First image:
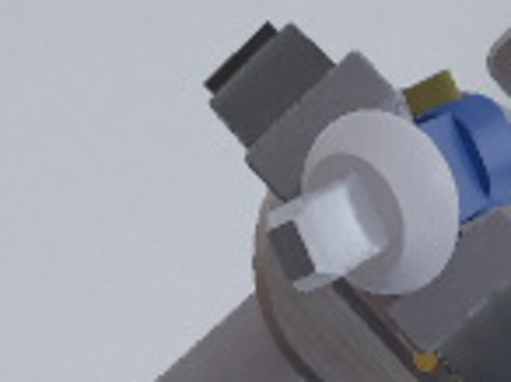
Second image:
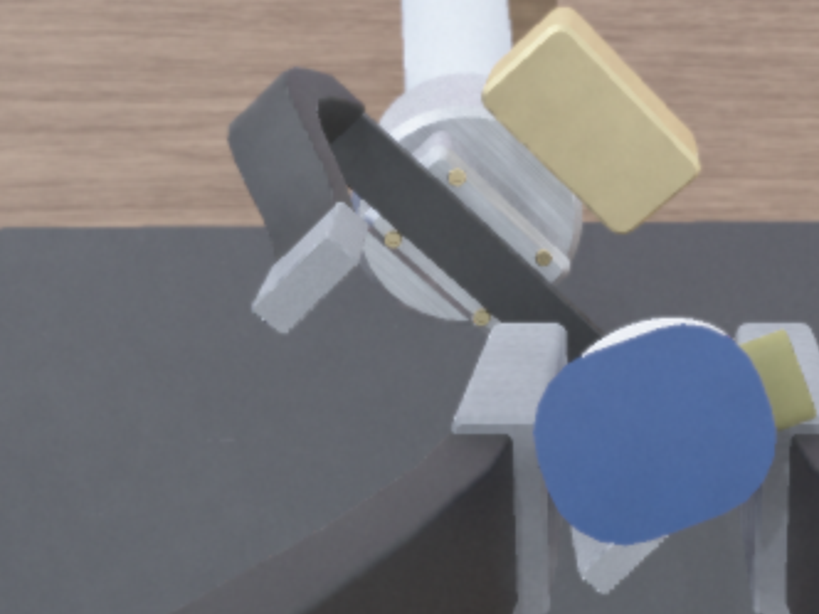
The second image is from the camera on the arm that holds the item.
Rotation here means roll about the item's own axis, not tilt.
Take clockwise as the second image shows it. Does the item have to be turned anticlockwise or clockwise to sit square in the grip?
Clockwise
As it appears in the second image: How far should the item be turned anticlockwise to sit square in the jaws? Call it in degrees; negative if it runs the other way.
-20
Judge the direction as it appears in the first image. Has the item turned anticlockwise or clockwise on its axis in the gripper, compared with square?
Clockwise
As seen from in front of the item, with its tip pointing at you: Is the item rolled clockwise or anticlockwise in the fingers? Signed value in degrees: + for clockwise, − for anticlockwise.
20
